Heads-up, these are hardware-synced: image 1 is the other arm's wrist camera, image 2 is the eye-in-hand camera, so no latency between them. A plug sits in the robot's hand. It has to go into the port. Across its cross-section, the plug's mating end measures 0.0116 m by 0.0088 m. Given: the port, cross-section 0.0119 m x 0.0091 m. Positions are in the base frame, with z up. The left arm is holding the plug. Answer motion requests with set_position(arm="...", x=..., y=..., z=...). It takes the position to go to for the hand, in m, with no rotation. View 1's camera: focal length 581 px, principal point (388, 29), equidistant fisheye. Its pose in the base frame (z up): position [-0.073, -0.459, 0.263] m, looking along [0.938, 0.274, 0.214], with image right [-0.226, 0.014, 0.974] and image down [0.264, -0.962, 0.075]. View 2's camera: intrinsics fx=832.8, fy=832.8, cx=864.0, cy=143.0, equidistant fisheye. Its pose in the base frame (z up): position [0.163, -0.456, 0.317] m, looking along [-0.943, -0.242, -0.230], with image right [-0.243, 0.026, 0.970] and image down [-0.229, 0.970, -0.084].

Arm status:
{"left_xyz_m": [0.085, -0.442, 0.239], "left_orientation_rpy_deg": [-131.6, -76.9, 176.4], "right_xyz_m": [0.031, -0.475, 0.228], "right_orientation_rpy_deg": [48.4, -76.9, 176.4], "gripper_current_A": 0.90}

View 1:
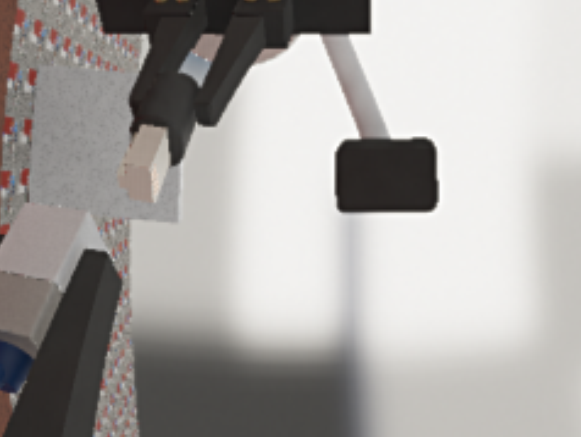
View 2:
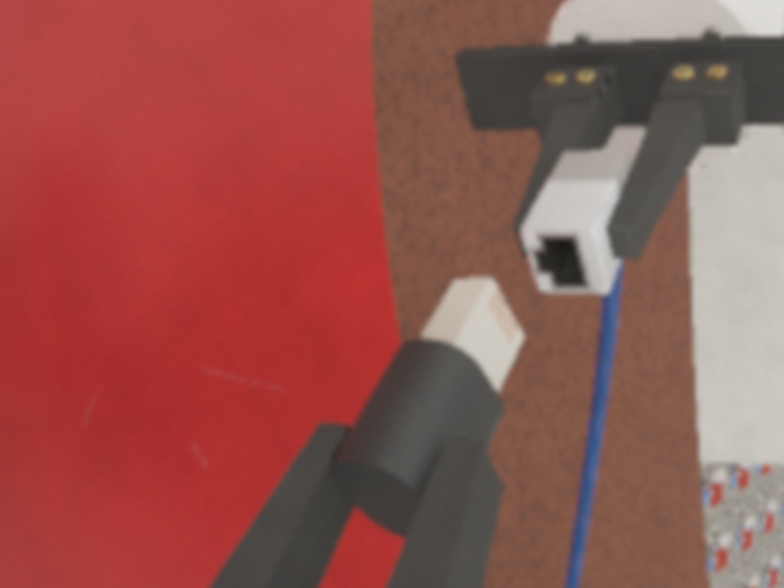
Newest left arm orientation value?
[-131.6, -76.9, 176.4]
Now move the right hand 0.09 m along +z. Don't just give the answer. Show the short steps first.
Now at [0.031, -0.475, 0.228]
Move by [0.000, 0.000, 0.090]
x: 0.031 + 0.000 = 0.031
y: -0.475 + 0.000 = -0.475
z: 0.228 + 0.090 = 0.318
Answer: set_position(arm="right", x=0.031, y=-0.475, z=0.318)
